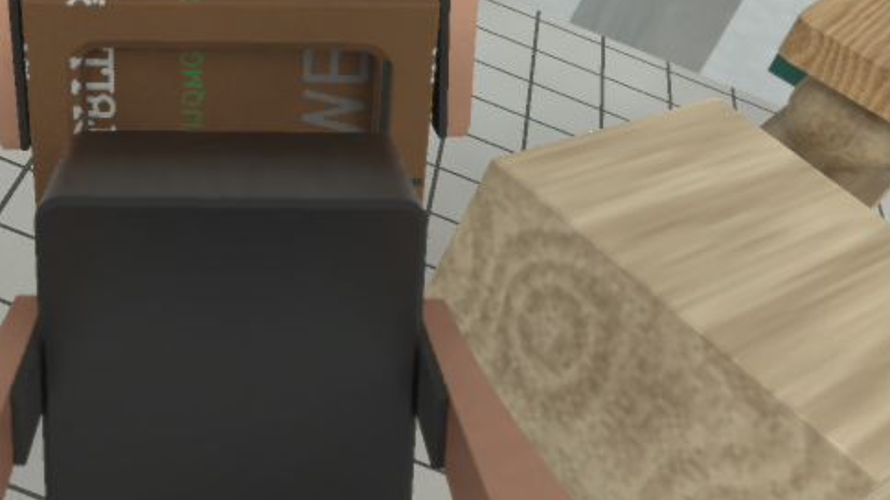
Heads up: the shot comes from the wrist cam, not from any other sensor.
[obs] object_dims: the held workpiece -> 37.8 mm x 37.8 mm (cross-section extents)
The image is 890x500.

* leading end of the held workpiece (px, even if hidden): (230, 286)
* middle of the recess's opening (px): (229, 191)
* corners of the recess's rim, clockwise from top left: (77, 52), (383, 55), (366, 315), (90, 313)
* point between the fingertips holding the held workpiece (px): (230, 324)
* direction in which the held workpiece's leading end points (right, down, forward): [0.00, -0.35, 0.94]
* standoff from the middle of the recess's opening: 25 mm
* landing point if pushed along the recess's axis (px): (231, 192)
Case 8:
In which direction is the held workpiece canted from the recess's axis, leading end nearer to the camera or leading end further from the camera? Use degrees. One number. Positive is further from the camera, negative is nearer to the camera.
+12
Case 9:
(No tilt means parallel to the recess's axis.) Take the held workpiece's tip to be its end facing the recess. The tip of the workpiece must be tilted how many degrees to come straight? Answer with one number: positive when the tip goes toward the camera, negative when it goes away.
+12°
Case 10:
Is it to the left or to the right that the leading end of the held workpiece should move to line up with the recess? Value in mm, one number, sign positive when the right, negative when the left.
0
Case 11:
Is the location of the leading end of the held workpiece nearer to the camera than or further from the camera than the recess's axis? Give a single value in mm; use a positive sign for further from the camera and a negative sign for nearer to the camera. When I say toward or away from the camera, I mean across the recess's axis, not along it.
0
